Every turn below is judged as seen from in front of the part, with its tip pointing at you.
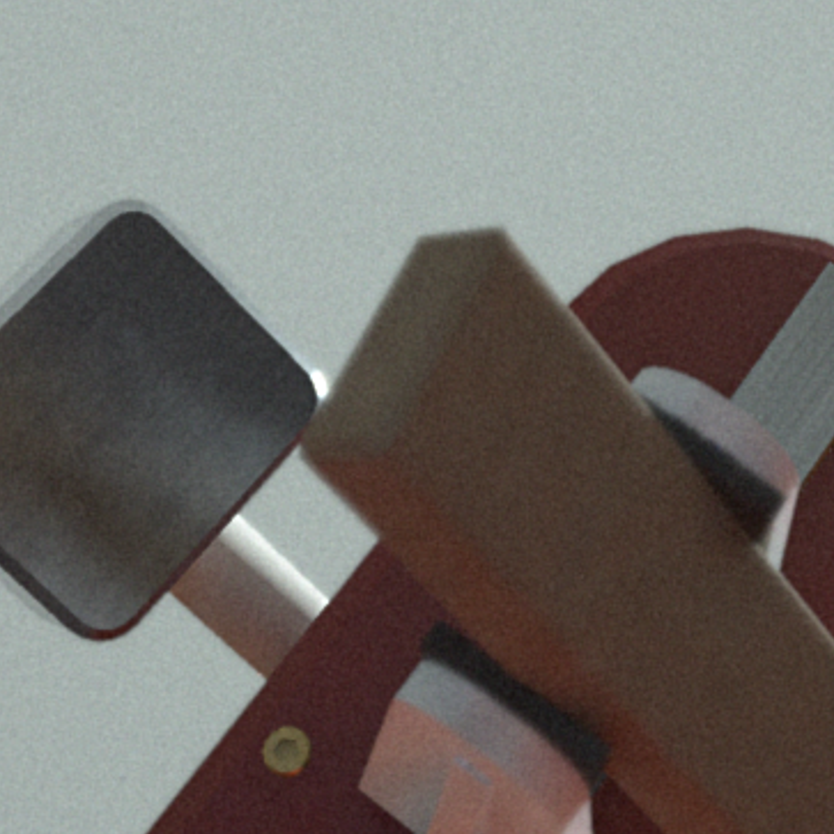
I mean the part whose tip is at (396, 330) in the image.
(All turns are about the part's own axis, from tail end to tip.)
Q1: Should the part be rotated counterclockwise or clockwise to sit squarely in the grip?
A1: clockwise
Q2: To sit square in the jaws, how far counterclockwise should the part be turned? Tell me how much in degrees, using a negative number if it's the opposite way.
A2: -16
